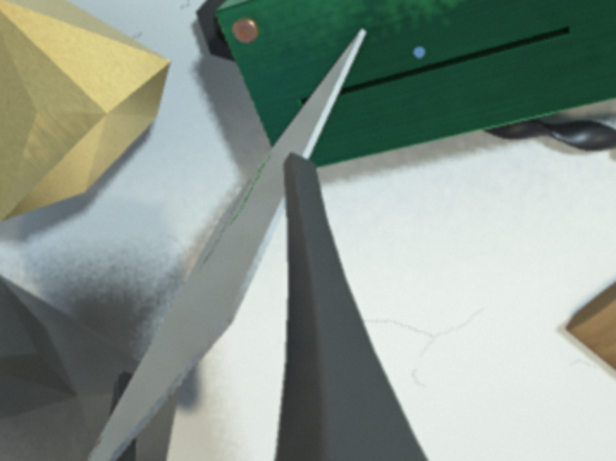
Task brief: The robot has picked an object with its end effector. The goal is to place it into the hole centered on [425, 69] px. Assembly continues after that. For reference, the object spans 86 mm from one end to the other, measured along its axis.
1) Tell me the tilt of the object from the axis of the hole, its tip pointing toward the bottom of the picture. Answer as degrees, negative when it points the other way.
-3
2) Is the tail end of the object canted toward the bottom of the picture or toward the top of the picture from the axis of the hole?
down
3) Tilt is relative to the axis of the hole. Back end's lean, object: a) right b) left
a
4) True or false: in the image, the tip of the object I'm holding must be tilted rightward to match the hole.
True
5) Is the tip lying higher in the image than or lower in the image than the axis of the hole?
lower
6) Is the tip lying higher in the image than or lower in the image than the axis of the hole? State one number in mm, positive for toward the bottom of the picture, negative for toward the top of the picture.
12.9
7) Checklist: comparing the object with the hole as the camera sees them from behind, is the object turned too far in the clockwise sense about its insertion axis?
No
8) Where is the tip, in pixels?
(287, 131)
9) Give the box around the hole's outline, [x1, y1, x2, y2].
[303, 28, 564, 105]
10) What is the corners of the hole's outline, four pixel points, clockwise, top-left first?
(303, 99), (562, 28), (564, 35), (306, 105)
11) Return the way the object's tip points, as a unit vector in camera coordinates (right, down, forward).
[0.29, -0.52, 0.80]
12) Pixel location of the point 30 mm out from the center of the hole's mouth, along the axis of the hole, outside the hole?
(392, 133)
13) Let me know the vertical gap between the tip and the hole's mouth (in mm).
10.0
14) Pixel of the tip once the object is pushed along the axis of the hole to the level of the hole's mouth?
(301, 111)
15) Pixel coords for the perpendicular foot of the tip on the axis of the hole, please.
(415, 88)
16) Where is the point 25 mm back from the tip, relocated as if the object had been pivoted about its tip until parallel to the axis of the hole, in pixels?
(245, 188)
